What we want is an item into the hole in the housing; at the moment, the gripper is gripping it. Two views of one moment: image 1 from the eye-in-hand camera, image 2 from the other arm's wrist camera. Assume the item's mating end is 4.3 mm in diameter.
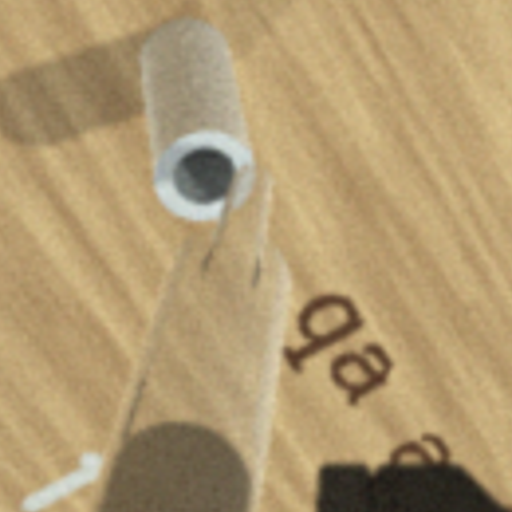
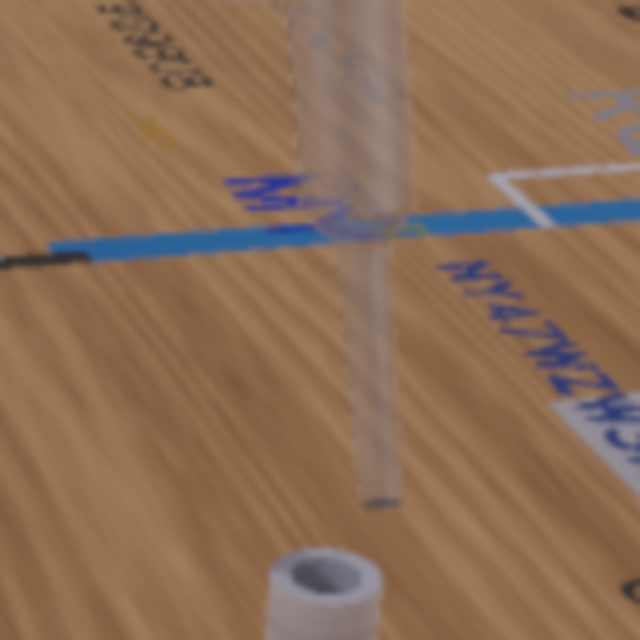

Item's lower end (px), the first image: (252, 182)
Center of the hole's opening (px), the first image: (204, 176)
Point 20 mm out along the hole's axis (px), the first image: (226, 306)
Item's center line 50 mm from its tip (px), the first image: (187, 452)
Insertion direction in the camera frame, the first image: [-0.16, -0.35, 0.92]
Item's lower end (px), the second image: (381, 503)
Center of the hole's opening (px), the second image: (326, 576)
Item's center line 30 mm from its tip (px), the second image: (353, 126)
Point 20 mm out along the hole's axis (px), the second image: (345, 347)
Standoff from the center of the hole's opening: 5.8 mm
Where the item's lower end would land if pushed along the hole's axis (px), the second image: (375, 567)
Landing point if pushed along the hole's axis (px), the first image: (245, 148)

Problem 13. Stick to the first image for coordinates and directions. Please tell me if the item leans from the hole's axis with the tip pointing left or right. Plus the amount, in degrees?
Right, 8 degrees

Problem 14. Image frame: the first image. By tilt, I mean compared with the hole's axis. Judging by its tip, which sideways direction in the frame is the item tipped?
Right

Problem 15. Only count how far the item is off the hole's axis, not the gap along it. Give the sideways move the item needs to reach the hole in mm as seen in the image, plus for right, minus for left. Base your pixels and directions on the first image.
-3.9 mm

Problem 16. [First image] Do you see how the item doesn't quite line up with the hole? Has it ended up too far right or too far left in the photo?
It's ended up too far right.

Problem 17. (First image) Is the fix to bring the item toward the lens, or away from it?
Away from the lens, 1.9 mm.

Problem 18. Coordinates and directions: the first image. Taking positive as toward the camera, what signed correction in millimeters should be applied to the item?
-1.9 mm

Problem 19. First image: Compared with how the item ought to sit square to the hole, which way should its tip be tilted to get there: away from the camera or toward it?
Toward it

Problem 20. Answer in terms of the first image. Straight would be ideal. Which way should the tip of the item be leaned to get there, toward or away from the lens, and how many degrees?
Toward the lens, 14°
